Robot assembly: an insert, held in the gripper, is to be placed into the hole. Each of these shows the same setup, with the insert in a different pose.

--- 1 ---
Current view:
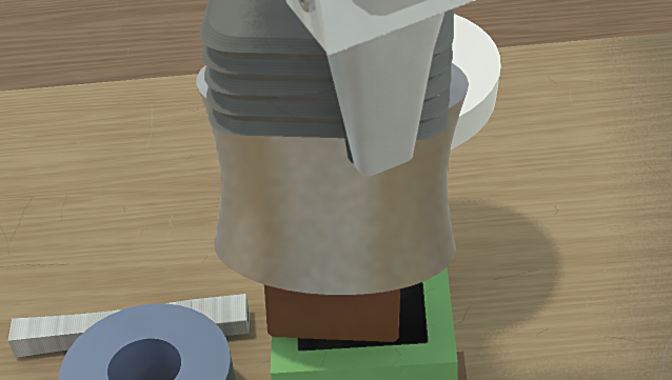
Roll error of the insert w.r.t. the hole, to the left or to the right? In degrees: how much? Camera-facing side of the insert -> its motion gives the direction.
Left, 4 degrees
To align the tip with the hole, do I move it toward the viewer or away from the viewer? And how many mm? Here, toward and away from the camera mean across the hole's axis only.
Away, 0.5 mm
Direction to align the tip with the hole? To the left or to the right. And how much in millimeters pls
Right, 6.2 mm
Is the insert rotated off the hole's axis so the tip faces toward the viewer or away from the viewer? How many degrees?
Toward, 1 degree
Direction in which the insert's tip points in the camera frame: [0.02, 0.74, 0.68]

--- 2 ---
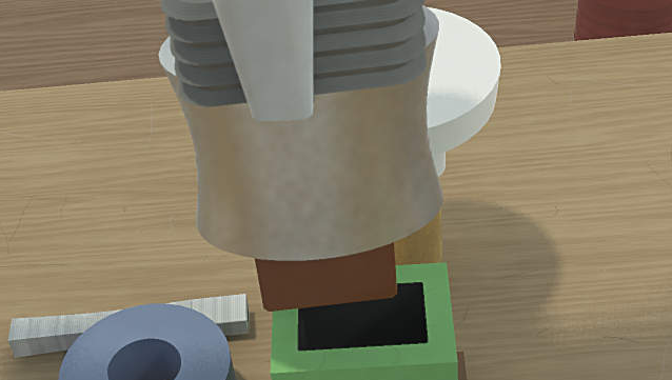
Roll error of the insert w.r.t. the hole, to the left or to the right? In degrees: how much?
Right, 4 degrees
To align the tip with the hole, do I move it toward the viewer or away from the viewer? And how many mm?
Toward, 0.5 mm
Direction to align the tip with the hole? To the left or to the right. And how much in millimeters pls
Right, 7.1 mm
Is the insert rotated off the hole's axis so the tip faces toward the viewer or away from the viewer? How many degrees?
0 degrees
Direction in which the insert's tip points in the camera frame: [0.09, 0.71, 0.69]

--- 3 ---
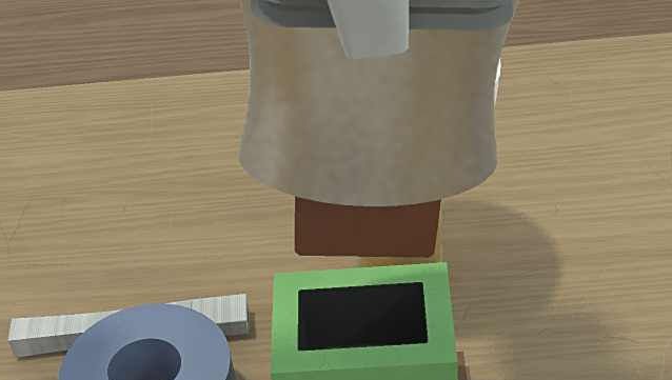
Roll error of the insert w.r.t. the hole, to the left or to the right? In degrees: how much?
0 degrees
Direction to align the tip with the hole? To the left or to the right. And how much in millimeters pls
Left, 2.3 mm
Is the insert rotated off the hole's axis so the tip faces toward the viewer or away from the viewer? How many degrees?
Away, 1 degree
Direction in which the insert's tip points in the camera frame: [-0.02, 0.71, 0.71]

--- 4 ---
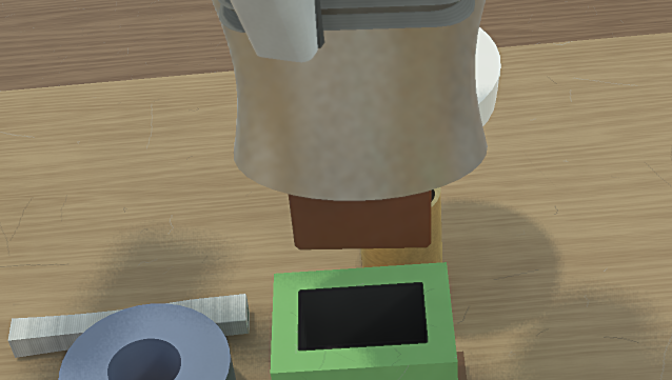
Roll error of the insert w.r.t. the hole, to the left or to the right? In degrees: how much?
Left, 3 degrees
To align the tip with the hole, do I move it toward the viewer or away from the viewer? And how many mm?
Toward, 5.6 mm
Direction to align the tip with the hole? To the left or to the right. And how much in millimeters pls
Left, 2.7 mm
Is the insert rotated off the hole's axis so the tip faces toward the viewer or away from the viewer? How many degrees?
Away, 2 degrees
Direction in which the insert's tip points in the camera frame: [0.07, 0.69, 0.72]

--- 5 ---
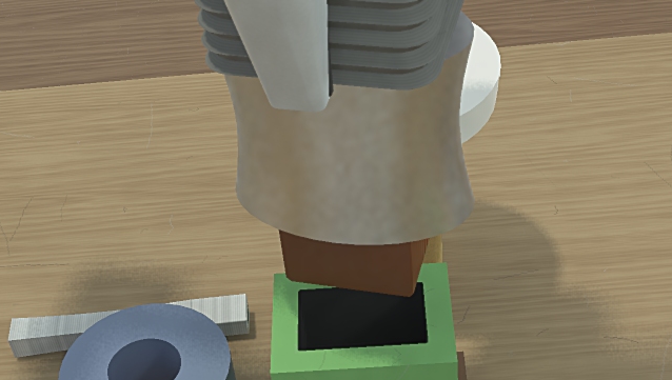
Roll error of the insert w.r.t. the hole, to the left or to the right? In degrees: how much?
Left, 15 degrees
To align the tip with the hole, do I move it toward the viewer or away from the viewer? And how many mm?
Toward, 6.4 mm
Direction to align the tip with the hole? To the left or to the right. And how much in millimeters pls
Left, 0.7 mm
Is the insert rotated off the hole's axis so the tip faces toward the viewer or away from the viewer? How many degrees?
0 degrees
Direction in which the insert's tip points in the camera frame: [0.09, 0.71, 0.69]

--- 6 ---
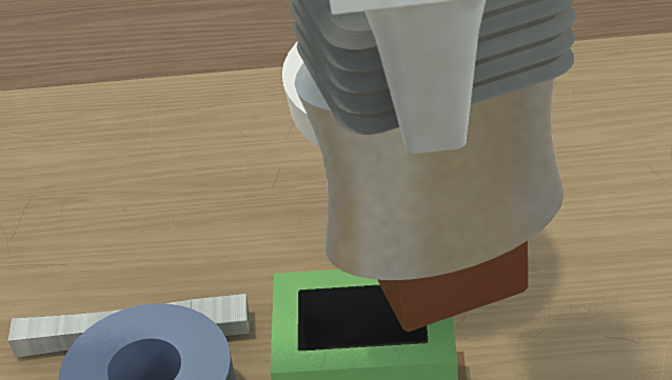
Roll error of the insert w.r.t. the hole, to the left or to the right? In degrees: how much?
Right, 18 degrees
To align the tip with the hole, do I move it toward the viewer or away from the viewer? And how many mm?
Away, 2.3 mm
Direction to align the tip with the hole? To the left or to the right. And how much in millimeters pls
Left, 21.7 mm
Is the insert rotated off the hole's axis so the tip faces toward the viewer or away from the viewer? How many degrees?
Away, 1 degree
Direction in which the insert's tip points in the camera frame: [0.13, 0.70, 0.70]

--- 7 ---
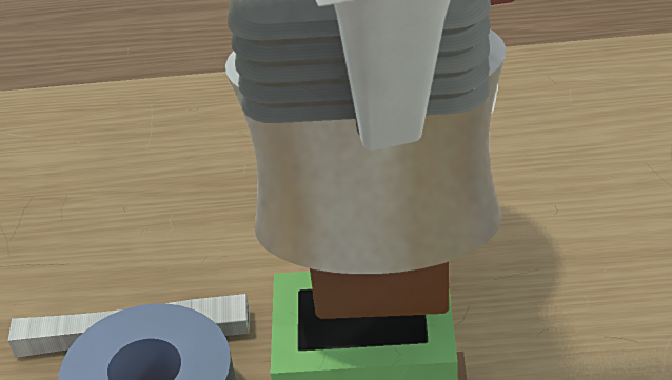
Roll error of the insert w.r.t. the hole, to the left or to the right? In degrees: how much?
Left, 2 degrees
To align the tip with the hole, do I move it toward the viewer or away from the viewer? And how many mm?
Away, 0.4 mm
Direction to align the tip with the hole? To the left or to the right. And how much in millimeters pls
Left, 5.6 mm
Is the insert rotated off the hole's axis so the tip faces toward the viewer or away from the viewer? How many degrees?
Away, 1 degree
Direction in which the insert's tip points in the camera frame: [0.09, 0.70, 0.71]

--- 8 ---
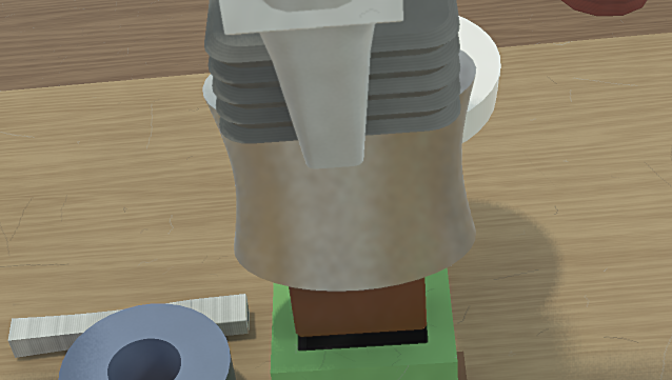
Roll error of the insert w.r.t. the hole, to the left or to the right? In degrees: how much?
0 degrees
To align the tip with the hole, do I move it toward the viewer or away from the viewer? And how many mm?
0.0 mm
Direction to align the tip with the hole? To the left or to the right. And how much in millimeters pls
0.0 mm
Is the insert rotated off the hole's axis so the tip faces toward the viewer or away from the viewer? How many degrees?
0 degrees
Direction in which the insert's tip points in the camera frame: [0.09, 0.71, 0.69]
